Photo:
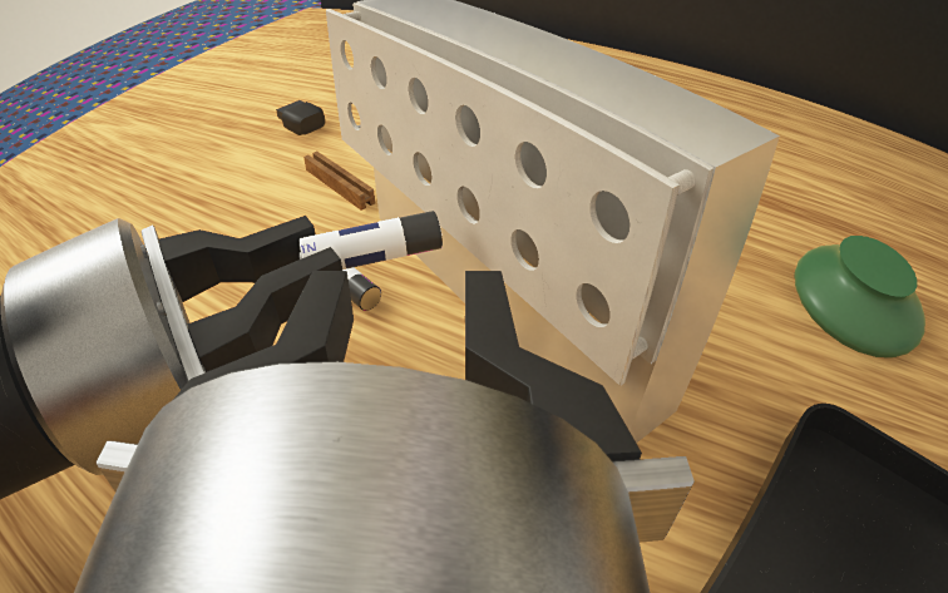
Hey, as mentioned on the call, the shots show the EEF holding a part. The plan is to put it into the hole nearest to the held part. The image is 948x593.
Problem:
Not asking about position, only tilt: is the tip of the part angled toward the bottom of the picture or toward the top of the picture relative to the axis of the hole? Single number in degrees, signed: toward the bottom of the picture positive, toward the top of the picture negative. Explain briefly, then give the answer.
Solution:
Tip at [437, 229]
50 mm back along its center line: [303, 258]
If it were straight, that would be at [313, 282]
The difference has a component of 26.6 px toward the top of the picture
At about 2.87 px/mm, that's 26.6 / 2.87 = 9.3 mm
Its back end leans asin(9.3 / 50) = 11° that way, so its tip points toward the bottom of the picture
Answer: 11
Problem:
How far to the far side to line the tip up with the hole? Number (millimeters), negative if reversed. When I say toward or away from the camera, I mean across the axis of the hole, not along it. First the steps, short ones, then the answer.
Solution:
Tip at [437, 229], hole at [468, 205]
Gap along the axis ≈ 13.3 mm
Pushed straight in, it lands at [467, 217]
Its miss has a component of 5.2 px to the far side
Scale that way ≈ 1.26 px/mm
Offset = 5.2 / 1.26 = 4.1 mm
Answer: -4.1
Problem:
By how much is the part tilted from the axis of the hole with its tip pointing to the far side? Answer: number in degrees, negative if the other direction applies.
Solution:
-15
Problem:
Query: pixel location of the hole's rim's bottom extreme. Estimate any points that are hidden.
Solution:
[475, 223]
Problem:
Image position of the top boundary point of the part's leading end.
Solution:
[434, 210]
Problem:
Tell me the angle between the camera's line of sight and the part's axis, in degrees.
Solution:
80
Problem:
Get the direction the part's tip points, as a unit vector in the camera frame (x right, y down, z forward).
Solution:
[0.96, -0.21, 0.19]
